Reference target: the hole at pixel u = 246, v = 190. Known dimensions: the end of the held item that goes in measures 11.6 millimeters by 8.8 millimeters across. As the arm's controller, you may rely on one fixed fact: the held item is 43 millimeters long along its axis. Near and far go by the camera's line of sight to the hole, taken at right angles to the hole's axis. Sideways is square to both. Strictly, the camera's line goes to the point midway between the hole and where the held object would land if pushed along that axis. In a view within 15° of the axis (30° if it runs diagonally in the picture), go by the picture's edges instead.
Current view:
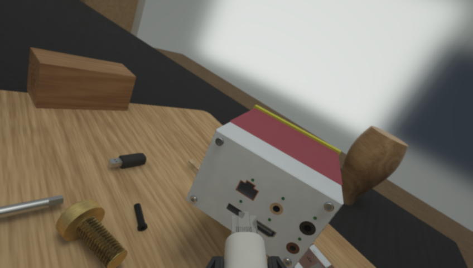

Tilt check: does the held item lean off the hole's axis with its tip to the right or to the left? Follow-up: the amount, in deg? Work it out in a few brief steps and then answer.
Tip at x=243, y=220
20 mm back along its center line: x=245, y=253
If it were straight, that would be at x=228, y=248
The difference has a component of 17.3 px to the right
At about 2.52 px/mm, that's 17.3 / 2.52 = 6.9 mm
Its rear end leans asin(6.9 / 20) = 20° that way, so its tip points to the left
=> 20° left
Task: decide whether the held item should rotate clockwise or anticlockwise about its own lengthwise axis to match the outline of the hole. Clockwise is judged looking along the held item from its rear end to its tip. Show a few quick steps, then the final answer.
Across its tip, its midline runs from x=231, y=220 to x=255, y=220
Matched to the hole, that would run from x=232, y=216 to x=254, y=224
So it's rolled about 24° anticlockwise
=> Clockwise
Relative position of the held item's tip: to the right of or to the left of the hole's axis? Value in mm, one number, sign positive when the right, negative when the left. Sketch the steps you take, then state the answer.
Tip at x=243, y=220, hole at x=246, y=190
Gap along the axis ≈ 31.7 mm
Pushed straight in, it lands at x=260, y=190
Its miss has a component of 11.7 px to the right
Scale that way ≈ 1.66 px/mm
Offset = 11.7 / 1.66 = 7.0 mm
=> 7.0
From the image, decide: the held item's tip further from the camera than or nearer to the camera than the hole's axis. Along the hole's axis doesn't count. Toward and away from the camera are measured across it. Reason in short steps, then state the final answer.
Tip at x=243, y=220, hole at x=246, y=190
Gap along the axis ≈ 31.7 mm
Pushed straight in, it lands at x=260, y=190
Its miss has a component of 6.9 px nearer to the camera
Scale that way ≈ 1.4 px/mm
Offset = 6.9 / 1.4 = 4.9 mm
=> Nearer
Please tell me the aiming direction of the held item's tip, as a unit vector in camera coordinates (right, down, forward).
[0.00, -0.34, 0.94]
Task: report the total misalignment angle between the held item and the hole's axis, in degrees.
21
